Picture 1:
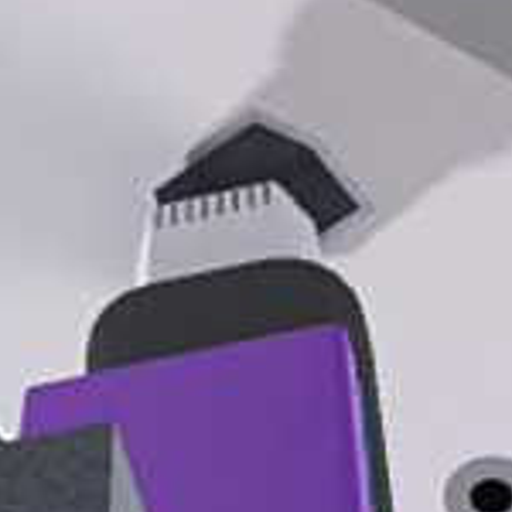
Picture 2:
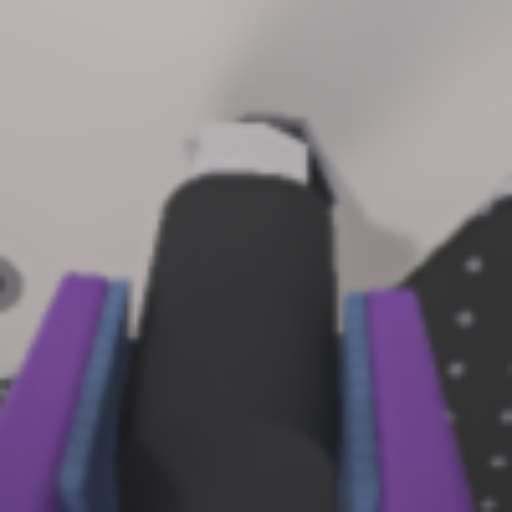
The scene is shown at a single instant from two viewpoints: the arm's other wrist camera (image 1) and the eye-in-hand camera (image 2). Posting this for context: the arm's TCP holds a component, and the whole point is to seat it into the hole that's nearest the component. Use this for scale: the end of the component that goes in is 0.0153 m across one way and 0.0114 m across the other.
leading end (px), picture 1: (228, 250)
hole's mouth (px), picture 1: (246, 206)
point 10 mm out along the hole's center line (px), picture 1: (238, 258)
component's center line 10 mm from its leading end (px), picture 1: (229, 311)
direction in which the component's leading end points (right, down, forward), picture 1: [-0.02, -0.51, 0.86]
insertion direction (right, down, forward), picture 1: [0.07, -0.46, 0.89]
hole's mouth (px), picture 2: (270, 183)
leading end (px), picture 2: (253, 182)
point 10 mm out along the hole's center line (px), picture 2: (275, 223)
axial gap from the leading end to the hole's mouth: 4 mm
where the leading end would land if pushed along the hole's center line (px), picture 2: (252, 168)
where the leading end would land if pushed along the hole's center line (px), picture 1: (231, 232)
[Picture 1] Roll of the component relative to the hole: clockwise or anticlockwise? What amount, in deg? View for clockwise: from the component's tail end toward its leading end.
clockwise, 25°
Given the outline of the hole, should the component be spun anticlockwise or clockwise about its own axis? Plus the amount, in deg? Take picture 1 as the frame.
anticlockwise, 25°
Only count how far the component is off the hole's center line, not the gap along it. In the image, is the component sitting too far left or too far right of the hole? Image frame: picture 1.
Left
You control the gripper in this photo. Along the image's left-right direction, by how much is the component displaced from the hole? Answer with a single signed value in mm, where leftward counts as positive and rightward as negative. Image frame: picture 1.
+1 mm
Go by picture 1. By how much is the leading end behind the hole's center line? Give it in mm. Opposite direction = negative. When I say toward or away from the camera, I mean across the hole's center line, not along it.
3
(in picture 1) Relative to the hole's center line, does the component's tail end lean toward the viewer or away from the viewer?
away
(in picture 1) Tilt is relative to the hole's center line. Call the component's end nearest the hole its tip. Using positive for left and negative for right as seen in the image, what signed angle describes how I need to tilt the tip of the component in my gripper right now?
-5°
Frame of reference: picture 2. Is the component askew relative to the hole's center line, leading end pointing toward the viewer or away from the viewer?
toward
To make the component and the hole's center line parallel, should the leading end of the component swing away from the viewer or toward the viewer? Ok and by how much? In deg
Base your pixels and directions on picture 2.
away, 4°
